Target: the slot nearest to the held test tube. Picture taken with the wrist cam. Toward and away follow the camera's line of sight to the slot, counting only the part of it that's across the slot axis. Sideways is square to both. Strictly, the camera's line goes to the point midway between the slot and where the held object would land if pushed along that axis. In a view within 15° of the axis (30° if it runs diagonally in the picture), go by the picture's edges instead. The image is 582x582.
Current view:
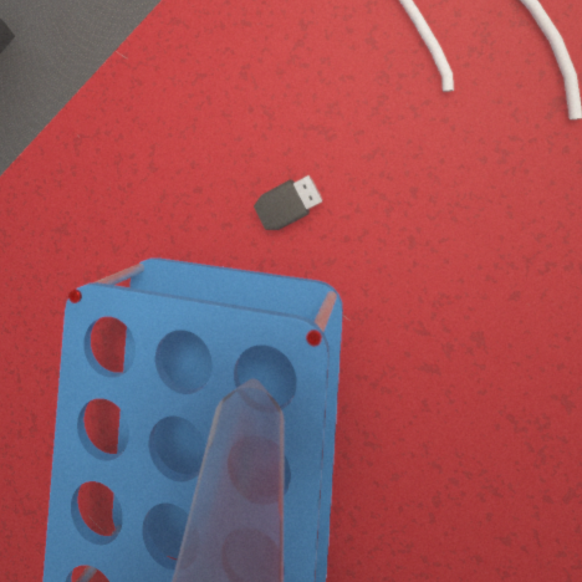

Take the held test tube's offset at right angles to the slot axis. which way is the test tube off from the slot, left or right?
left
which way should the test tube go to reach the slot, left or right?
right
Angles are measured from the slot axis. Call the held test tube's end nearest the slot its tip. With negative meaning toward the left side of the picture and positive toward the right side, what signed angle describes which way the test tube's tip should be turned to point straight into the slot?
+13°
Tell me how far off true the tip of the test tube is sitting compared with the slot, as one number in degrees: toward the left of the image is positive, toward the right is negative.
13°
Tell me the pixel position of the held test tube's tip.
(253, 386)
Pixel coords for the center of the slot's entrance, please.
(264, 378)
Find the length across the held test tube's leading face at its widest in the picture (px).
15 px
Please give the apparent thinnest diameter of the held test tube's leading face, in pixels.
15 px
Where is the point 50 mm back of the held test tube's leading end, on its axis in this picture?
(238, 502)
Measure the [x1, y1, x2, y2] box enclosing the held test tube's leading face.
[245, 378, 261, 394]
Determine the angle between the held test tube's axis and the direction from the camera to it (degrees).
30 degrees
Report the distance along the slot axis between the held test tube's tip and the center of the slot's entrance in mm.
8.2 mm
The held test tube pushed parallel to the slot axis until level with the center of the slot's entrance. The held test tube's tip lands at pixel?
(259, 375)
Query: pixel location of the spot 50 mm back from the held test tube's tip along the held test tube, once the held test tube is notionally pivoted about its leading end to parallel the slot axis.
(193, 485)
